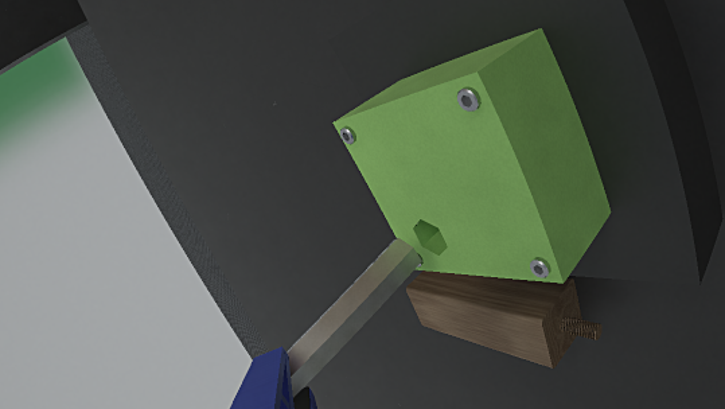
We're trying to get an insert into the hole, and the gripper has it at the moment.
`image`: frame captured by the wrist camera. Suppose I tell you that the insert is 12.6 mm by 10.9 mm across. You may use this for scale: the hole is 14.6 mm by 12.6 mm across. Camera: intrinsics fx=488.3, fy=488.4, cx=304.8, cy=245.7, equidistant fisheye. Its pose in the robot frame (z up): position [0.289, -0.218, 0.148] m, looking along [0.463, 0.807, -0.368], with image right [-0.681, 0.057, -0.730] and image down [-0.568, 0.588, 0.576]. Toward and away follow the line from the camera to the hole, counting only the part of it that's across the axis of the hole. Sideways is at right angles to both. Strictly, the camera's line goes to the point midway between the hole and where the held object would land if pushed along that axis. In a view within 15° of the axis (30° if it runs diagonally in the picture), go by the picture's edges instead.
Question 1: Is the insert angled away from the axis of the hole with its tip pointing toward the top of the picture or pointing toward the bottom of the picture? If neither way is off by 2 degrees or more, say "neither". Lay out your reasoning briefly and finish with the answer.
Tip at (407, 250)
50 mm back along its center line: (300, 363)
If it were straight, that would be at (293, 351)
The difference has a component of 13.8 px toward the bottom of the picture
At about 3.35 px/mm, that's 13.8 / 3.35 = 4.1 mm
Its tail end leans asin(4.1 / 50) = 5° that way, so its tip points toward the top of the picture
=> Up
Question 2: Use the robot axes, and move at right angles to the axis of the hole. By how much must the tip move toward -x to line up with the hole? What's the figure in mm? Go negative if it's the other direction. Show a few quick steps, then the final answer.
Move toward the bottom of the picture ≈ 1.9 mm, along [-0.94, 0.35, 0.00]
Move further from the camera ≈ -4.3 mm, along [0.35, 0.94, 0.00]
x: 1.9 × -0.94 + -4.3 × 0.35 = -3.3 mm
=> 3.3
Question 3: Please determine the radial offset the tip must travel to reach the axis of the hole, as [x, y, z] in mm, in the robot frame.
[-3.2, -3.4, 0.0]
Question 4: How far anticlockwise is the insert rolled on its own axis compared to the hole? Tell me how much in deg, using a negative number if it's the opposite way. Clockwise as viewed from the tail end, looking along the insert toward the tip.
-7
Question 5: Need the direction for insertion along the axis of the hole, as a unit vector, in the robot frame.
[0.00, 0.00, -1.00]
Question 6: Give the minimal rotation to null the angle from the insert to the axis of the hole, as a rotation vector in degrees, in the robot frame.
[12, 1, 0]
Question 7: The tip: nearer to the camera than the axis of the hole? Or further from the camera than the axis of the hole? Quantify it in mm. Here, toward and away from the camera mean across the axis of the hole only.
Further, 4.3 mm
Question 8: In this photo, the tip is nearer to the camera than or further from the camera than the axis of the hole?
Further
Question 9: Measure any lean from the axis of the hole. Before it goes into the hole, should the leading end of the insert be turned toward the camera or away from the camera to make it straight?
away
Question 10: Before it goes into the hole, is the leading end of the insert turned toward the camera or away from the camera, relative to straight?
toward
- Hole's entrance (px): (430, 237)
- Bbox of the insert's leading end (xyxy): [393, 237, 421, 263]
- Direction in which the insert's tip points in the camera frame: [0.70, -0.69, 0.19]
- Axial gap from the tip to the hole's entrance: 7.2 mm
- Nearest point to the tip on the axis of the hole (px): (416, 250)
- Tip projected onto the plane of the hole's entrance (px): (421, 238)
